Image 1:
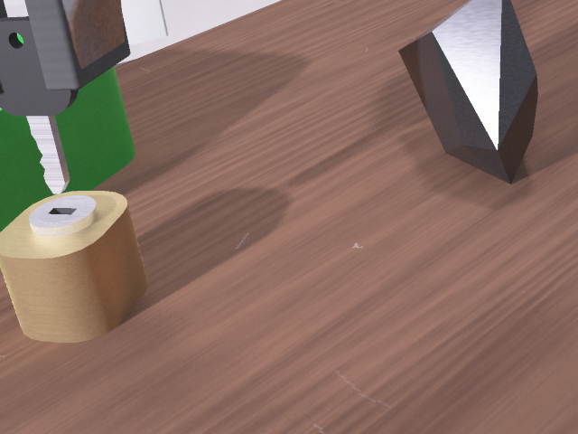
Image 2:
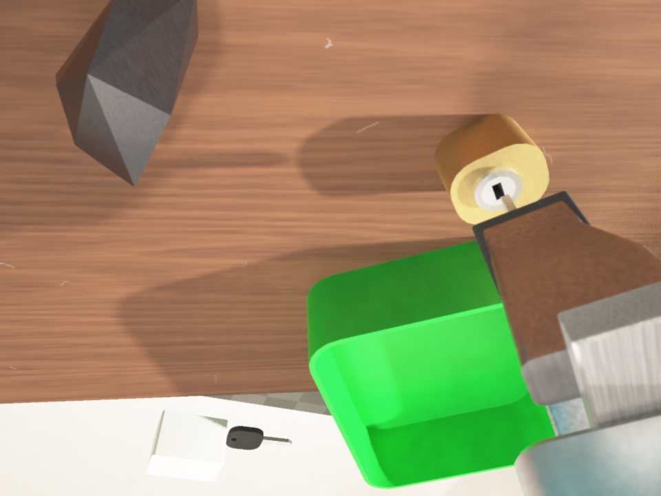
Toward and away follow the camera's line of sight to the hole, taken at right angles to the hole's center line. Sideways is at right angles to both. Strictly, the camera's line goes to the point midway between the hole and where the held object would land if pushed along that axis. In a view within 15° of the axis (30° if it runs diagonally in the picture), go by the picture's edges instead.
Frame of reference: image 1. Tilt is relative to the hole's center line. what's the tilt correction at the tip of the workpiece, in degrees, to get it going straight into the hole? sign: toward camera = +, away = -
-2°
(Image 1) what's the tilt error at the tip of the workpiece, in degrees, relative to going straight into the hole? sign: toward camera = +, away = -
+2°
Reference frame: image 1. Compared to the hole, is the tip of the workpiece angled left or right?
Left.
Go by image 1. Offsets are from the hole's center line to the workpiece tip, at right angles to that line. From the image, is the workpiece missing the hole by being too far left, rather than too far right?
No
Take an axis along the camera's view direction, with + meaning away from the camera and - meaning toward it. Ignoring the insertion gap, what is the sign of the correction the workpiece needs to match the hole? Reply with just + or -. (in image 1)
+
